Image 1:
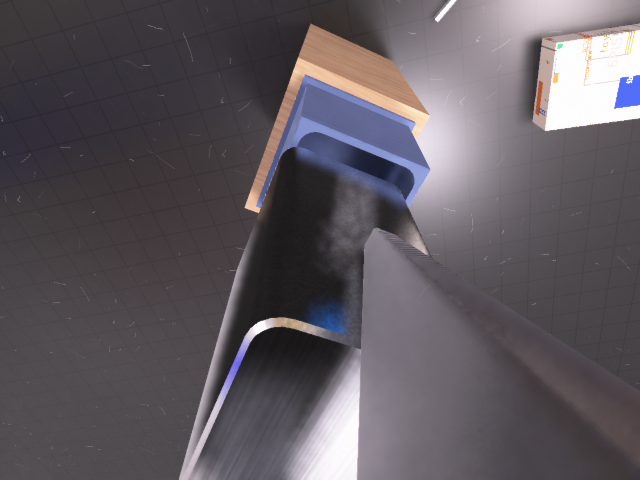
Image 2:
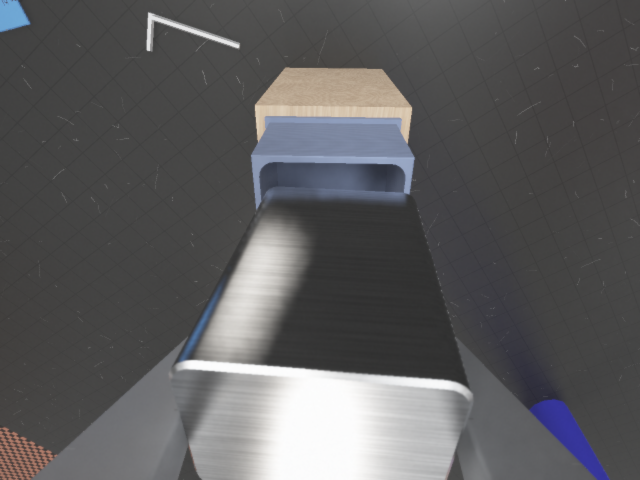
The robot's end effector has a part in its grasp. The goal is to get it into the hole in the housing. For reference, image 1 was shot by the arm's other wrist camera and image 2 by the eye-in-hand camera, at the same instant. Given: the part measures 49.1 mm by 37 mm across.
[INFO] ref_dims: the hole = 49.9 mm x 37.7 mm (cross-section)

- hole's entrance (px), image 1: (331, 218)
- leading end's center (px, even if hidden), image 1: (315, 236)
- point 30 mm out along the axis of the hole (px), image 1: (331, 274)
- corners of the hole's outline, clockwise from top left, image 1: (304, 126), (421, 173), (352, 292), (252, 258)
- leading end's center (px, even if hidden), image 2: (337, 238)
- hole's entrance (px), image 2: (331, 213)
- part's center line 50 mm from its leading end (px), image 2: (326, 348)
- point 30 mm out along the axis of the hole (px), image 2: (330, 260)
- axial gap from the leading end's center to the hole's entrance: 10.4 mm
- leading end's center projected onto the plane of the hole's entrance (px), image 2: (337, 224)
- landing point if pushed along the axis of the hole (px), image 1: (316, 220)

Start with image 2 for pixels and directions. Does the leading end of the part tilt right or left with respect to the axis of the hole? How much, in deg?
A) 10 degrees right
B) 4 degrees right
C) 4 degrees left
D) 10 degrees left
B

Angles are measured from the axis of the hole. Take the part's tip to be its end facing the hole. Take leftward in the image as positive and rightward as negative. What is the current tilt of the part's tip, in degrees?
-4°

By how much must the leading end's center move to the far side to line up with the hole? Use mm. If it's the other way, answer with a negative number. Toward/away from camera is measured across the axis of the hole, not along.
-4.4

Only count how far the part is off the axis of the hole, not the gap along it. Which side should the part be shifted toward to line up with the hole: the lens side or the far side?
the lens side

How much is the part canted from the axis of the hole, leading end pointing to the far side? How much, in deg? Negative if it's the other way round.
1
